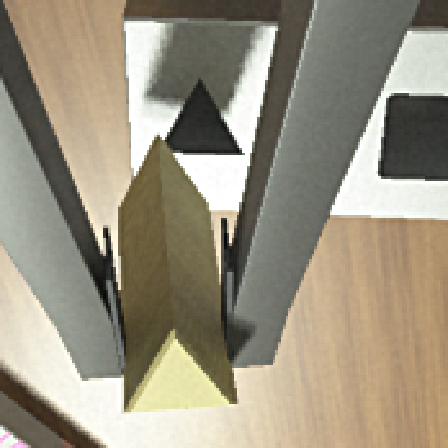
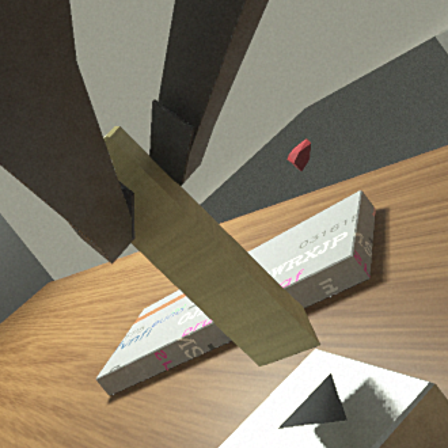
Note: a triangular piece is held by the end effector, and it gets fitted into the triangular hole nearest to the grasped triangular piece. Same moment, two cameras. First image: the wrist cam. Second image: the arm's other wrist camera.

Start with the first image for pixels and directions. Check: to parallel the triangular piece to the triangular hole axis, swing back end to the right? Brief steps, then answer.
Tip at x=161, y=179
50 mm back along its center line: x=173, y=322
If it were straight, that would be at x=133, y=325
The difference has a component of 39.1 px to the right
At about 5.79 px/mm, that's 39.1 / 5.79 = 6.8 mm
Its back end leans asin(6.8 / 50) = 8° that way, so its tip points to the left
So: no
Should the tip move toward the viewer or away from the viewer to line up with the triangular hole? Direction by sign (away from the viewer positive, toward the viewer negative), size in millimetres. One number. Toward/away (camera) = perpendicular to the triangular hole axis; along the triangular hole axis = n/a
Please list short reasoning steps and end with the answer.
The first image: tip at x=161, y=179, triangular hole at x=200, y=130
The second image: tip at x=295, y=341, triangular hole at x=317, y=406
Let g be the gap along the axis, d the offset away from the first image's camera, and s the offset to the right in the first image
s ≈ -6.3 mm
In the first image it looks 11.0 mm out along the axis: 0.45 g + 0.89 d + 0.03 s = 11.0
In the second image it looks 14.0 mm out along the axis: 0.86 g + 0.5 d - 0.05 s = 14.0
Solving: g = 12.2 mm, d = 6.4 mm
So: -6.4
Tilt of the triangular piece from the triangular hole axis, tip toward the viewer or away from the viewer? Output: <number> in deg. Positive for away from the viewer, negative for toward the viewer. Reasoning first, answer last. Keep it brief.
Tip at x=161, y=179
50 mm back along its center line: x=173, y=322
If it were straight, that would be at x=133, y=325
The difference has a component of 8.2 px toward the viewer
At about 4.64 px/mm, that's 8.2 / 4.64 = 1.8 mm
Its back end leans asin(1.8 / 50) = 2° that way, so its tip points away from the viewer
So: 2
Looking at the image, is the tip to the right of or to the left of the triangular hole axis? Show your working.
Tip at x=161, y=179, triangular hole at x=200, y=130
Gap along the axis ≈ 12.1 mm
Pushed straight in, it lands at x=166, y=151
Its miss has a component of 29.7 px to the left
Scale that way ≈ 4.7 px/mm
Offset = 29.7 / 4.7 = 6.3 mm
So: left
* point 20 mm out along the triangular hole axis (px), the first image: x=193, y=177
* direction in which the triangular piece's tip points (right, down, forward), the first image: [-0.10, -0.68, 0.72]
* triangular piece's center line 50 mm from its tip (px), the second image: x=149, y=197
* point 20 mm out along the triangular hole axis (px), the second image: x=265, y=339
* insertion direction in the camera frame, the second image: [0.62, 0.79, 0.06]
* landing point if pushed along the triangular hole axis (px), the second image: x=325, y=379
